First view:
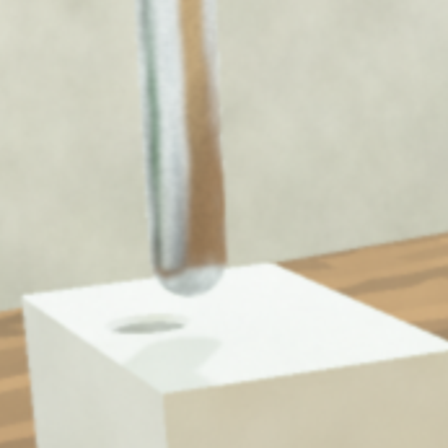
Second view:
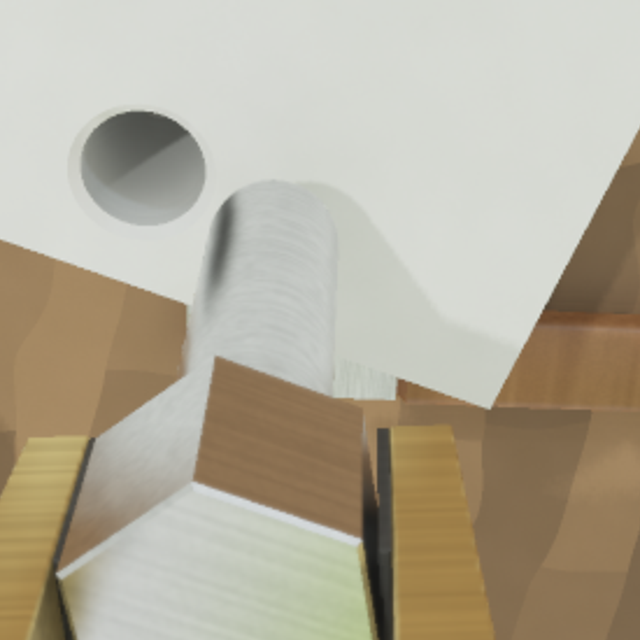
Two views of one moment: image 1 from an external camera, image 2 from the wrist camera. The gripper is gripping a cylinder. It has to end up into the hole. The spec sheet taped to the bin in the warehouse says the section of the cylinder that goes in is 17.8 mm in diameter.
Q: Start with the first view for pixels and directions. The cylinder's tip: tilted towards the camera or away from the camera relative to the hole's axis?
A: Towards

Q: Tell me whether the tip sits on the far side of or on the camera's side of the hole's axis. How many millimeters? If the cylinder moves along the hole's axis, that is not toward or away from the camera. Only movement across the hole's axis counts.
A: 17 mm to the camera's side

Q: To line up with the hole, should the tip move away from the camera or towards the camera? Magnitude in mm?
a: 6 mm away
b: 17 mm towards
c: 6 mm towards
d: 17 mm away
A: d

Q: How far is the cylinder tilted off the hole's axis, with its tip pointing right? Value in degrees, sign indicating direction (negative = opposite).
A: -1
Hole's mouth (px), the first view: (148, 323)
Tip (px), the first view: (190, 296)
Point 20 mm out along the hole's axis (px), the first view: (141, 240)
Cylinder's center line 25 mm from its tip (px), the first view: (184, 186)
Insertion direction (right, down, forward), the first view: [0.05, 0.94, 0.34]
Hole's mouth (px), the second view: (142, 174)
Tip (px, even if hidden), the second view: (276, 220)
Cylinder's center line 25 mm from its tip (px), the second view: (266, 296)
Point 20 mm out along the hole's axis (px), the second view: (126, 234)
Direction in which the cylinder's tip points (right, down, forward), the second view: [-0.02, -0.47, 0.88]
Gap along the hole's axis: 9 mm
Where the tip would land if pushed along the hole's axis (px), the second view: (278, 192)
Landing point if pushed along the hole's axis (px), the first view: (193, 336)

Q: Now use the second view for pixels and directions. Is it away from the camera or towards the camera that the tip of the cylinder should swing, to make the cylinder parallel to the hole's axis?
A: Towards

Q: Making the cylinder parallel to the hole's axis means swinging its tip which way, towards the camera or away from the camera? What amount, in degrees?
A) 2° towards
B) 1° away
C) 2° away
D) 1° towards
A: A
